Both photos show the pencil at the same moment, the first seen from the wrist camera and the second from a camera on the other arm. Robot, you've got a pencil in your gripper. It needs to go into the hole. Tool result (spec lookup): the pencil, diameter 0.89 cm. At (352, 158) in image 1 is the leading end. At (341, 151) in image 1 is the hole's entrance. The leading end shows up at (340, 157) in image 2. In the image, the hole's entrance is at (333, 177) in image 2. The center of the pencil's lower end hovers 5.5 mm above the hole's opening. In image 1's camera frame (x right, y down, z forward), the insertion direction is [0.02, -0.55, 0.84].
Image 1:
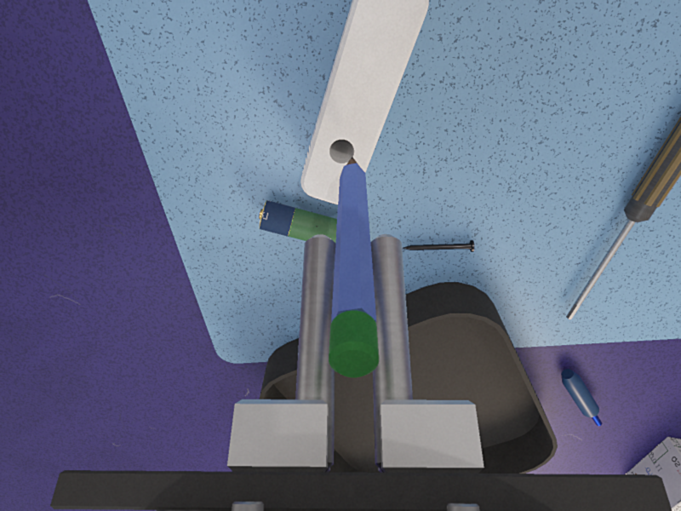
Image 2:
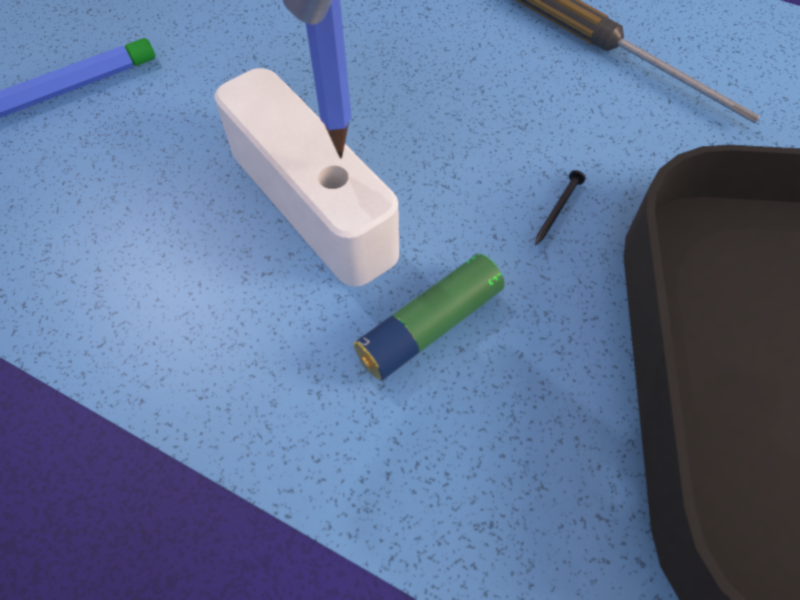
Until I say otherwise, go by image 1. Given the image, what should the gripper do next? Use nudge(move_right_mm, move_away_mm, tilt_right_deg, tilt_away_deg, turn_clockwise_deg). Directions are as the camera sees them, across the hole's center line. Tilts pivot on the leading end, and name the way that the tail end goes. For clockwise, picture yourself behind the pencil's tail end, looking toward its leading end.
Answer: nudge(-4.0, -0.5, 0, 0, 0)
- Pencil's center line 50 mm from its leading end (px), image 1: (352, 224)
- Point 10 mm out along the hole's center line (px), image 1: (341, 161)
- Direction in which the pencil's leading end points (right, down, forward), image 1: [0.02, -0.55, 0.84]
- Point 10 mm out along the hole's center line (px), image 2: (330, 154)
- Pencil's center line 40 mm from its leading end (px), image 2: (327, 49)
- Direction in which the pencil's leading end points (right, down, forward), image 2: [0.01, 0.51, 0.86]
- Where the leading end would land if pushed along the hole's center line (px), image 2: (342, 169)
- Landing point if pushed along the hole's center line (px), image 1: (352, 153)
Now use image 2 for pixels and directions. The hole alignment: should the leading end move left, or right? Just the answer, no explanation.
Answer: Left
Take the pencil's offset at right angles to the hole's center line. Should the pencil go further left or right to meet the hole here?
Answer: left
